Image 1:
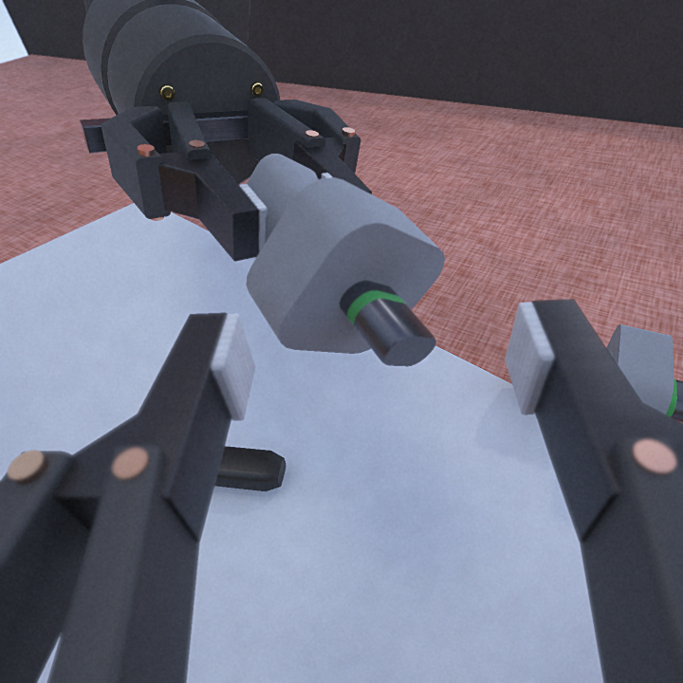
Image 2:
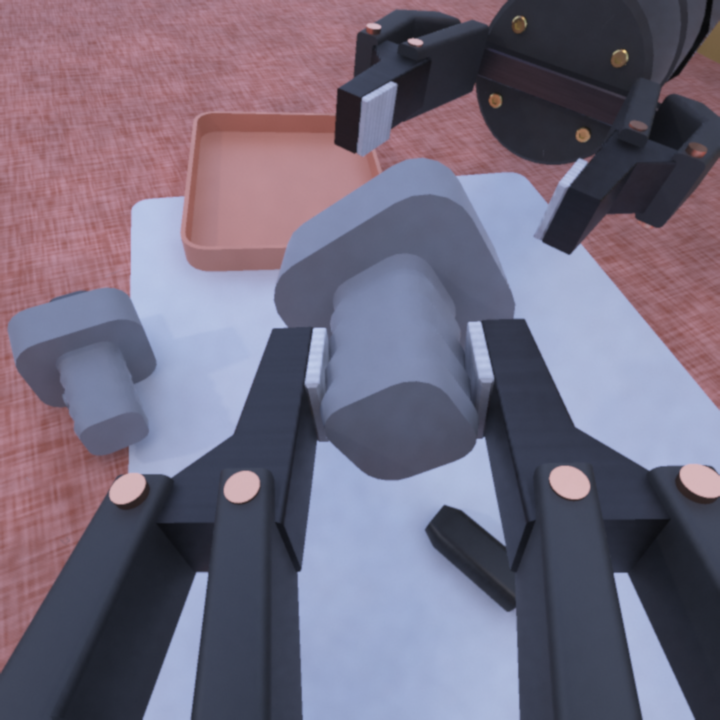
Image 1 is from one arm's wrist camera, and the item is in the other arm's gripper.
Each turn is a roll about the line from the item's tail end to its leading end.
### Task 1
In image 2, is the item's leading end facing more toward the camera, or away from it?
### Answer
away
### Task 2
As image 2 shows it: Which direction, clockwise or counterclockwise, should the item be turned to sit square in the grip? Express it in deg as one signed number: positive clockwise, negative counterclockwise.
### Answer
29
